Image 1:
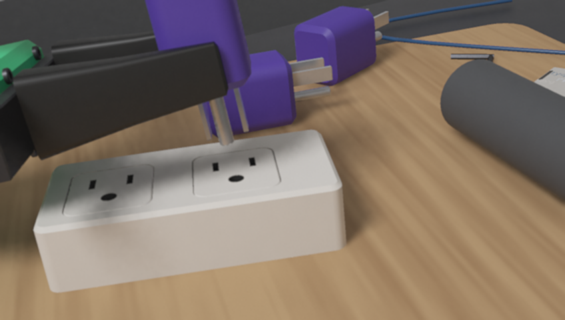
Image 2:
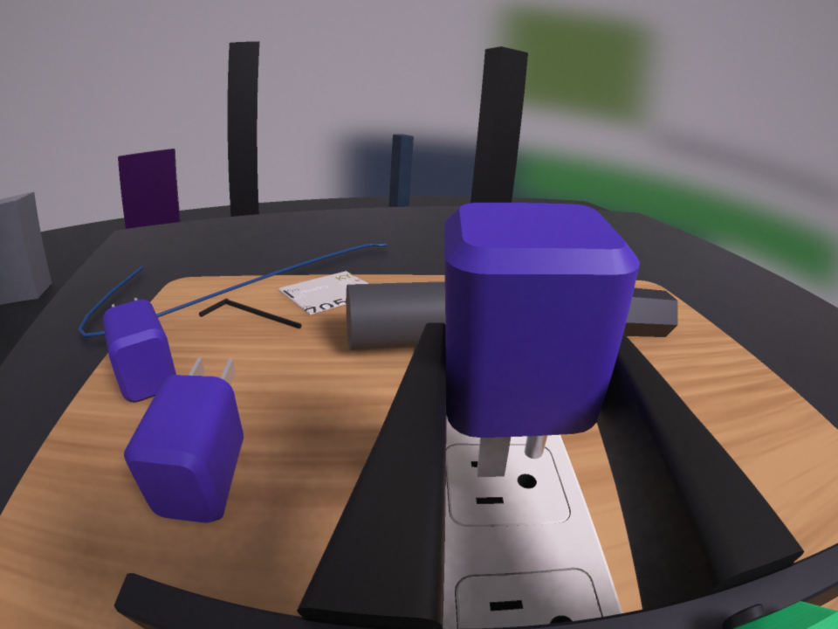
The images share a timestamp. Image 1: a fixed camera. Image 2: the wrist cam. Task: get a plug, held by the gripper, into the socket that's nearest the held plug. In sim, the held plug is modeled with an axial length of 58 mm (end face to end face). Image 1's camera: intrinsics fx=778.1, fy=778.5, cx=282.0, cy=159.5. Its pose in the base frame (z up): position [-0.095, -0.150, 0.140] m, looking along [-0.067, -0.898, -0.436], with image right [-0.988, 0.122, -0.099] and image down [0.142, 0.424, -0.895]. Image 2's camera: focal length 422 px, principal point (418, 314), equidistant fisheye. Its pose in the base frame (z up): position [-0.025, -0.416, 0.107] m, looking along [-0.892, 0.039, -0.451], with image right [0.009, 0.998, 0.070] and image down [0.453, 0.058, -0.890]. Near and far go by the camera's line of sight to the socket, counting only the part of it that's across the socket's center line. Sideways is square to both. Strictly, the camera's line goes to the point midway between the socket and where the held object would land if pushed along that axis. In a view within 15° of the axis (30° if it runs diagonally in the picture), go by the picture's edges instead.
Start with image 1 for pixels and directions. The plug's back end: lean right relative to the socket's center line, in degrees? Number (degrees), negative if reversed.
-6
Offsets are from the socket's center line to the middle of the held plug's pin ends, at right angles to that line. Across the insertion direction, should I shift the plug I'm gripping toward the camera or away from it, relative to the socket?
I should shift it toward the camera.
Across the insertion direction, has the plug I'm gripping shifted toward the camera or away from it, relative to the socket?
It has shifted away from the camera.
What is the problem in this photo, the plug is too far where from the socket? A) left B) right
A
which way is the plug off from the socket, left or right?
left
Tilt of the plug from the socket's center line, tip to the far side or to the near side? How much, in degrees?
7° to the near side
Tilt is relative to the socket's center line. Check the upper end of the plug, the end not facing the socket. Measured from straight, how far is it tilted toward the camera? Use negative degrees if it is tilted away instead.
-7°
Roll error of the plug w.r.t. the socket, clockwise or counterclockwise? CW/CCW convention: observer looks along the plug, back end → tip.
clockwise
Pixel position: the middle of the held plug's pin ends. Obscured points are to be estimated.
(227, 138)
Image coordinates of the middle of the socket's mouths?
(234, 170)
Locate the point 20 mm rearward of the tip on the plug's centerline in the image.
(213, 81)
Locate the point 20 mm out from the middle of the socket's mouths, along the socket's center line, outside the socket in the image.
(227, 116)
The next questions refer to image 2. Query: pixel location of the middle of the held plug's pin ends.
(509, 453)
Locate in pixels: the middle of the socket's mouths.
(505, 481)
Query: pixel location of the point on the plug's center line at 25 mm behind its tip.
(521, 377)
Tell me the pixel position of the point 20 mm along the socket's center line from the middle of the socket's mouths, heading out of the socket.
(522, 425)
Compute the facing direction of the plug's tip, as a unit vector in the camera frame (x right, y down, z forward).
[0.05, 0.84, 0.54]
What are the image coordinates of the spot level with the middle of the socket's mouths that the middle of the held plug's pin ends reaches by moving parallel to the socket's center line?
(500, 484)
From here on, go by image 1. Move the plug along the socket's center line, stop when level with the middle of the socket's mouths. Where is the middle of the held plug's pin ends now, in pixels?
(232, 169)
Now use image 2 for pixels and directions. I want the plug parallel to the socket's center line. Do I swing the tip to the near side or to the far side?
near side
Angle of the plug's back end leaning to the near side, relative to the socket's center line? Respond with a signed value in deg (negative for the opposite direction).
8
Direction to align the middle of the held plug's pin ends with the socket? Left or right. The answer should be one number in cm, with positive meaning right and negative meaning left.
0.11
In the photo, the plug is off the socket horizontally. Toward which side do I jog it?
The right side
